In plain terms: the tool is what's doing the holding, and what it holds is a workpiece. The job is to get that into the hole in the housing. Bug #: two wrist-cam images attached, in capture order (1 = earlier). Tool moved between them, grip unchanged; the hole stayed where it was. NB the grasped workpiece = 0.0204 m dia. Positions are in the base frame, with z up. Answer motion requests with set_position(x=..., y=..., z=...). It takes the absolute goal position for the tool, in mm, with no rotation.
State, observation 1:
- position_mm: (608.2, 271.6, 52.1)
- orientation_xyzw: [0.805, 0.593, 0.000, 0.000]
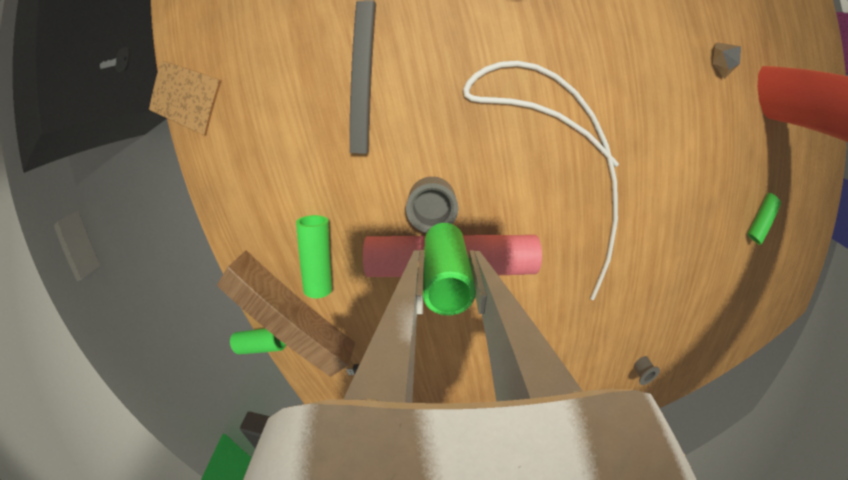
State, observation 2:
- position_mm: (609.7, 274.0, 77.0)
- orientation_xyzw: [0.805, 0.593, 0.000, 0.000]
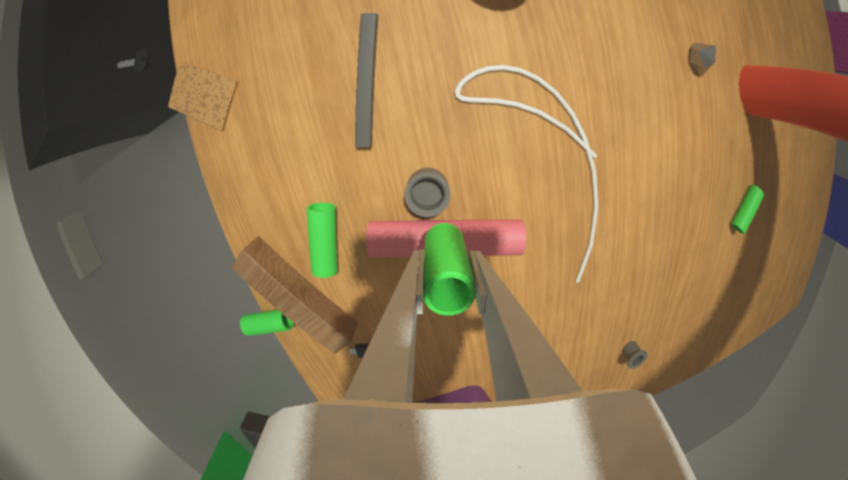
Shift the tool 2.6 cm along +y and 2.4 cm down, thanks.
set_position(x=609.7, y=300.0, z=53.0)

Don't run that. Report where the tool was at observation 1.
(608.2, 271.6, 52.1)
